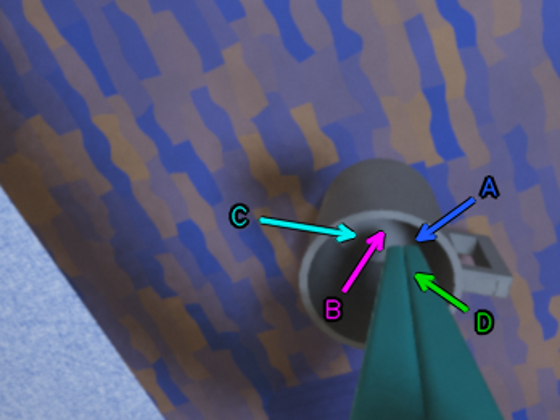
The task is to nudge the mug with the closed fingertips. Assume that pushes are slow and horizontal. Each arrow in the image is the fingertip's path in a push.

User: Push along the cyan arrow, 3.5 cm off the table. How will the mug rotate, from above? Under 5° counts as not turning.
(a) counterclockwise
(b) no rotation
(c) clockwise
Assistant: b
